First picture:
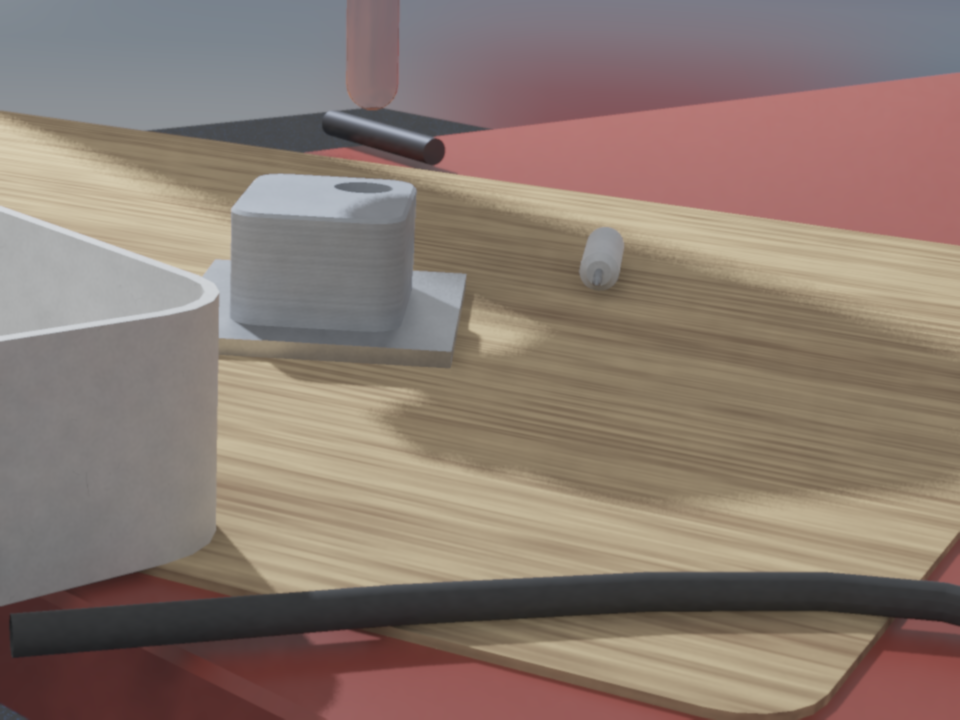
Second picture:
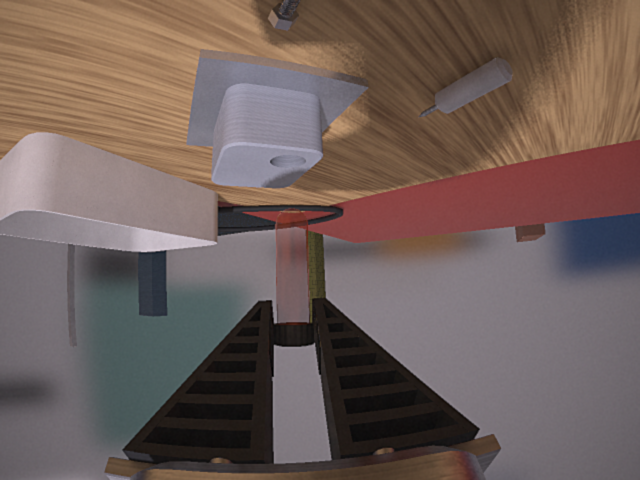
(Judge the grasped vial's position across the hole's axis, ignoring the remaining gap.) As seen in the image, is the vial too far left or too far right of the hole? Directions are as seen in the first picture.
Too far right
